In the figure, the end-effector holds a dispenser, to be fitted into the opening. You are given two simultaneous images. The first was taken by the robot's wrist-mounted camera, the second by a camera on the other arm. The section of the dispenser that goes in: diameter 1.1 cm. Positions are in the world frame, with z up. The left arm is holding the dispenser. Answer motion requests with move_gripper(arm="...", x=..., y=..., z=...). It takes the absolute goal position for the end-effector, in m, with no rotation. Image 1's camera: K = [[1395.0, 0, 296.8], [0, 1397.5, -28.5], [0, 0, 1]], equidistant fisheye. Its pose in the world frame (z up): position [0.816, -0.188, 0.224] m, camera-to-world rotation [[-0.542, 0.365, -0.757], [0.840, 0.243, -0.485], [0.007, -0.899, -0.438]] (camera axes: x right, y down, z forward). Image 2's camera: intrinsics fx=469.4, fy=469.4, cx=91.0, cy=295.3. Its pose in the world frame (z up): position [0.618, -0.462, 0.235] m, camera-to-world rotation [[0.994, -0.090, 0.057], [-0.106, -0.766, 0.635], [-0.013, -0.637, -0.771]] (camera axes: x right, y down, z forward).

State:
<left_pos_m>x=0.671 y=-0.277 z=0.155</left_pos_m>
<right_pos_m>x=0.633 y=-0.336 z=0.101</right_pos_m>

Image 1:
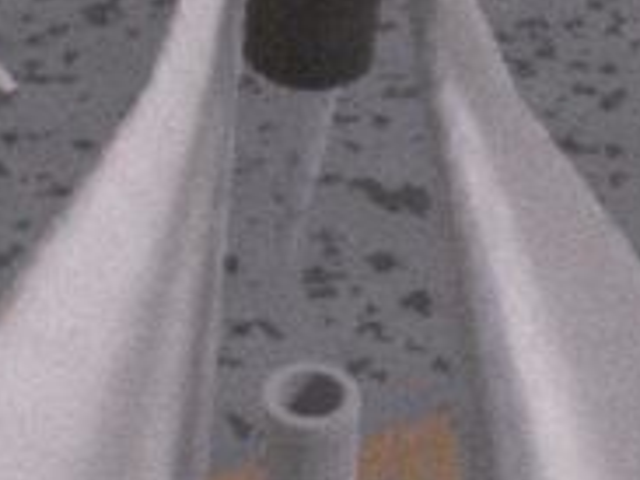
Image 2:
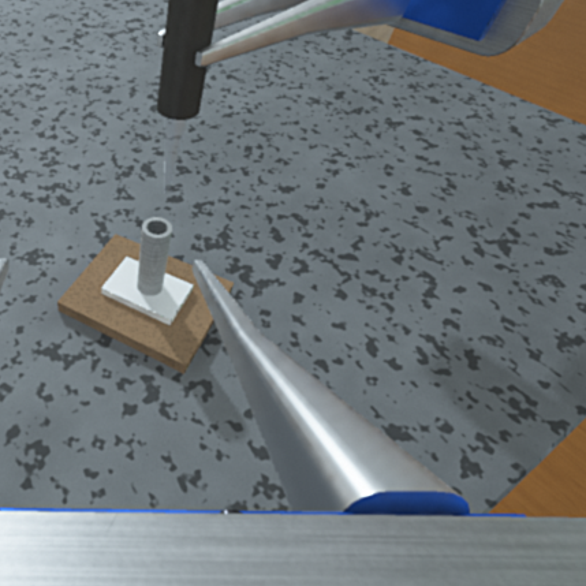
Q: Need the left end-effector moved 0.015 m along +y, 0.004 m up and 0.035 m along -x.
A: move_gripper(arm="left", x=0.636, y=-0.262, z=0.159)
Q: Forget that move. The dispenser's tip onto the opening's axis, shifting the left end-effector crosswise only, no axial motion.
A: move_gripper(arm="left", x=0.670, y=-0.272, z=0.155)
